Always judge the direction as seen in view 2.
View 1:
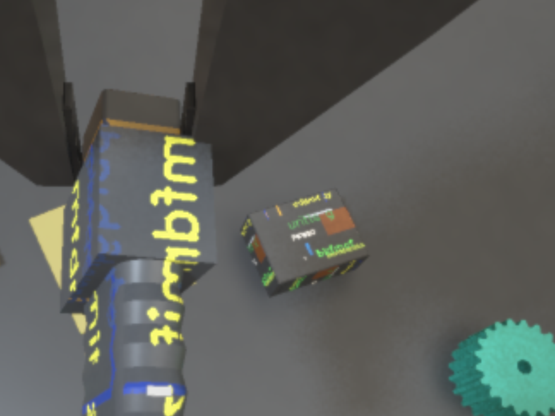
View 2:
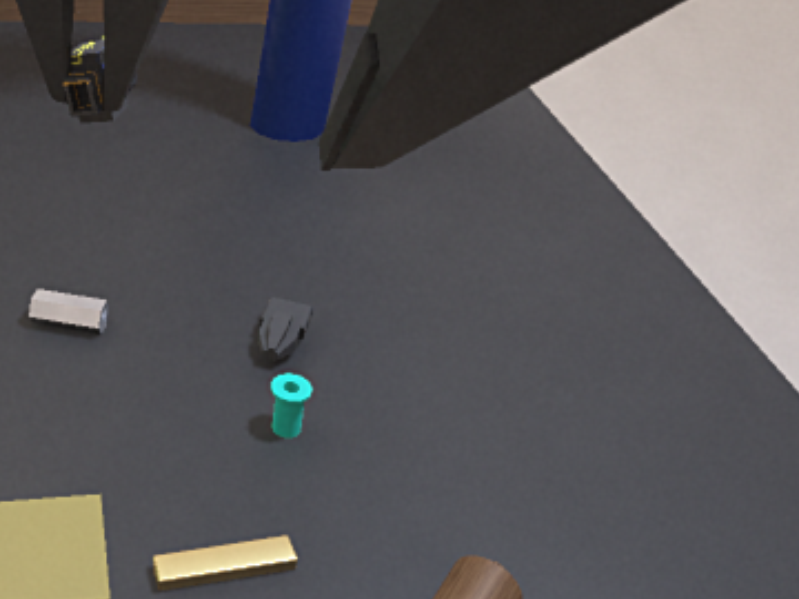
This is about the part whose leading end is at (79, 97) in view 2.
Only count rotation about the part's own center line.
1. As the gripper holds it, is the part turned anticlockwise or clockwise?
anticlockwise
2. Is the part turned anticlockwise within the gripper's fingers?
yes
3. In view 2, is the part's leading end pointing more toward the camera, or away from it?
toward
